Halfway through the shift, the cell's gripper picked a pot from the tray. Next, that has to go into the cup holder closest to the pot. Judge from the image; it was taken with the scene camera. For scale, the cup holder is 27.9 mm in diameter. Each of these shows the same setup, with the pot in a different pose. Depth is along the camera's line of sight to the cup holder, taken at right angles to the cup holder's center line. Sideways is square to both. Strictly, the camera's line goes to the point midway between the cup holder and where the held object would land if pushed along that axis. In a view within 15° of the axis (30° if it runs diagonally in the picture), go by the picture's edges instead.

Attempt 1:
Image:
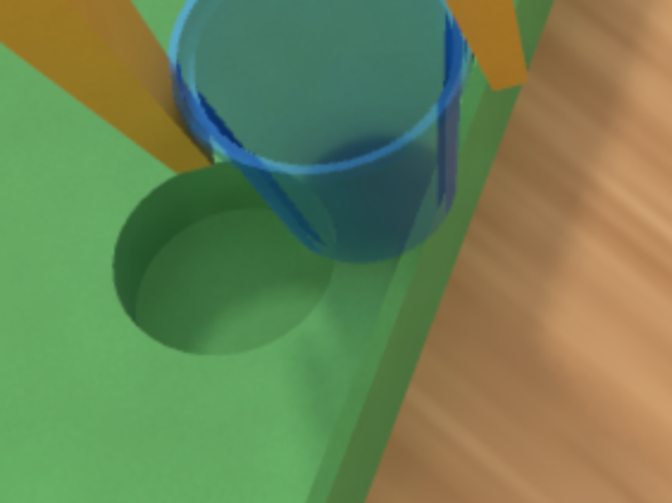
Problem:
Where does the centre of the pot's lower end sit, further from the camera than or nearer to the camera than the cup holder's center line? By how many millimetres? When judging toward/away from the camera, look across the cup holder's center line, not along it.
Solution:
1.4 mm further
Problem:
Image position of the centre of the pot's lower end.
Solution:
(368, 187)
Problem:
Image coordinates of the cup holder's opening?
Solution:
(224, 256)
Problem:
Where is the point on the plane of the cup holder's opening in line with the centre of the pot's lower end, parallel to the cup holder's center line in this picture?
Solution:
(371, 196)
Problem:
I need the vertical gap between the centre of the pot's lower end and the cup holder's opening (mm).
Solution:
2.3

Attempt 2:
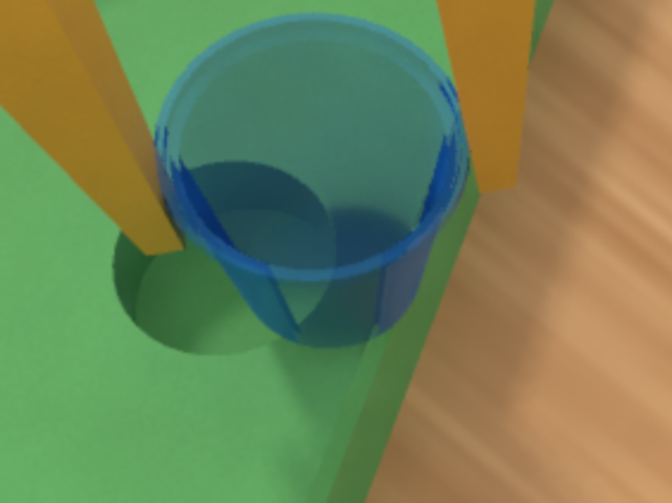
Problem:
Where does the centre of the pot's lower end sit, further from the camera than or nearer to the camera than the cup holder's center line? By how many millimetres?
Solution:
7.6 mm nearer
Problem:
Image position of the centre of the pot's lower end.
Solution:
(331, 268)
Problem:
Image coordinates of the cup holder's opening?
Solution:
(224, 256)
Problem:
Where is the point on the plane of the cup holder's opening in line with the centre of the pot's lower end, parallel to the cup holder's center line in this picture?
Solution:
(332, 273)
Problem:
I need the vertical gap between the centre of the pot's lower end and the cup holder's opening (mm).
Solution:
1.3

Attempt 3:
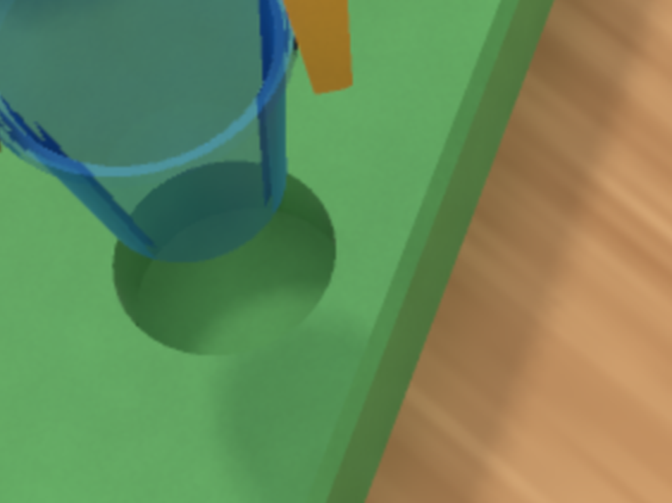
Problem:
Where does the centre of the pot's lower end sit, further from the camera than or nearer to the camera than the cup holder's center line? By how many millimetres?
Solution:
0.0 mm
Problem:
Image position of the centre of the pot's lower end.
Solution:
(192, 180)
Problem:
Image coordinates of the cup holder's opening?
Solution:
(224, 256)
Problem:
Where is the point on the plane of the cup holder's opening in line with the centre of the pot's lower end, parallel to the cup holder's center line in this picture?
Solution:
(224, 256)
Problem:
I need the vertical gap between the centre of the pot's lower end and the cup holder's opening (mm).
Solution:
18.0

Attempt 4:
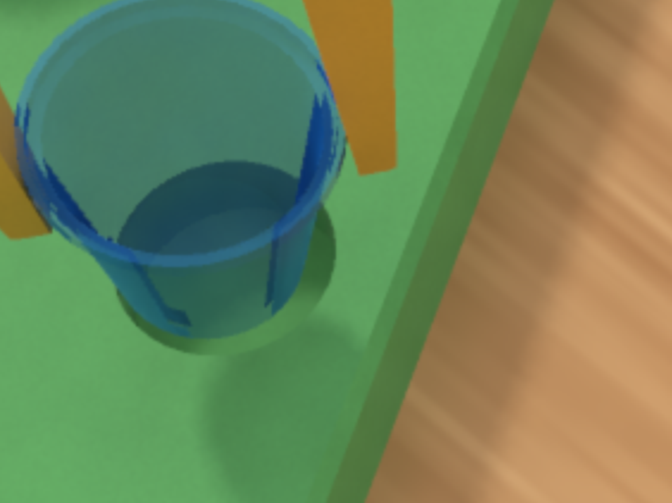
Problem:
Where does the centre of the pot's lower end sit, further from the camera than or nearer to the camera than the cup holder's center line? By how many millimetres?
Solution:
6.6 mm nearer
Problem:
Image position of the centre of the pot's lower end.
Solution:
(209, 255)
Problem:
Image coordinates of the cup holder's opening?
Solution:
(224, 256)
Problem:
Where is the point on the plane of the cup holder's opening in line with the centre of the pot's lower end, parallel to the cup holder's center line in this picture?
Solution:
(230, 303)
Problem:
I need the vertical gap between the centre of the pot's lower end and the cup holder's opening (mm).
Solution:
11.9
